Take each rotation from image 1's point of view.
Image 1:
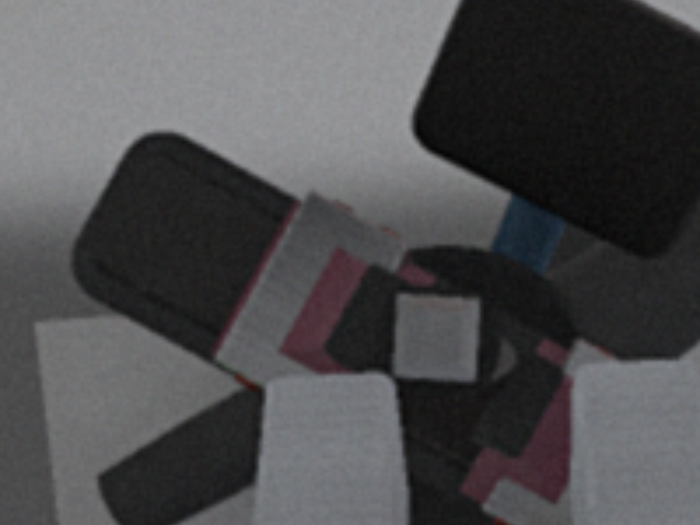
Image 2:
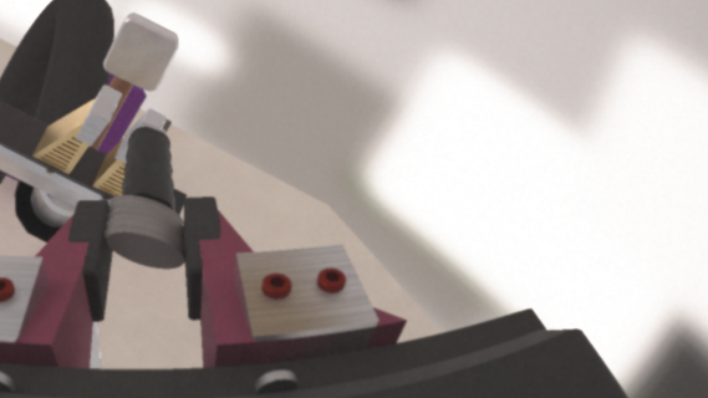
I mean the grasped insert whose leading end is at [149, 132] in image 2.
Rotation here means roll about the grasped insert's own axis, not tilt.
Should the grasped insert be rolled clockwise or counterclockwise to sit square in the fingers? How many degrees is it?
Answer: Clockwise, 25°
